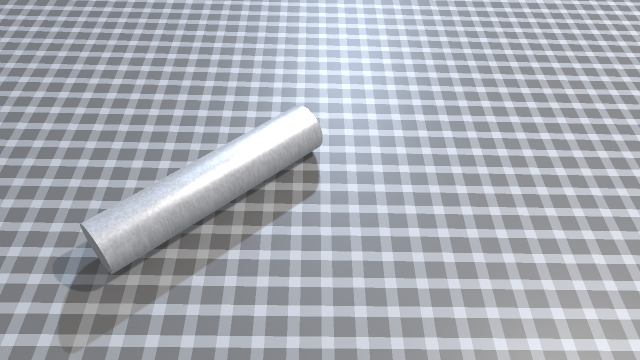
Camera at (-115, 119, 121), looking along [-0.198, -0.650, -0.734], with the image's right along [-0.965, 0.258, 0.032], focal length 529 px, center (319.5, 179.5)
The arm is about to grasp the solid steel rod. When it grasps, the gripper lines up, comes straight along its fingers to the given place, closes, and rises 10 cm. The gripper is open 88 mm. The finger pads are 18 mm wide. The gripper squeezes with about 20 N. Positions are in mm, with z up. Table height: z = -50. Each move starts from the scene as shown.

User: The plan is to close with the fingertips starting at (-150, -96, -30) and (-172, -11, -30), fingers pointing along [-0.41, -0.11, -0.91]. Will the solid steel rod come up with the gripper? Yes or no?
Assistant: No

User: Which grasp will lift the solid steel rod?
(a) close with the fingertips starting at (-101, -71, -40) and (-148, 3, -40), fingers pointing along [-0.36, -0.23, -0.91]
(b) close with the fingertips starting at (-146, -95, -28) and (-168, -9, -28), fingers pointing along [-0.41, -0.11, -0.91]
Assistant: (a)

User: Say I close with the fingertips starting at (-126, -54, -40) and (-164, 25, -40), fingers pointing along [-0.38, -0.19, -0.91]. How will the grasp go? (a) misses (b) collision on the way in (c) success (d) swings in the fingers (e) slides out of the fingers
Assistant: c

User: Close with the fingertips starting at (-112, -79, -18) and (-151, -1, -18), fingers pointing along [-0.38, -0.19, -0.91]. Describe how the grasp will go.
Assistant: The fingers miss it, and close on air.

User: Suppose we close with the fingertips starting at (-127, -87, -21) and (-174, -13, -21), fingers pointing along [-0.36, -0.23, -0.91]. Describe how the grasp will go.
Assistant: The fingers miss it, and close on air.

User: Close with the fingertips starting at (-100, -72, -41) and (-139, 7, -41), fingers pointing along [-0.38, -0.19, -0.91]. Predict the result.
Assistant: It's held firmly, and lifts cleanly.
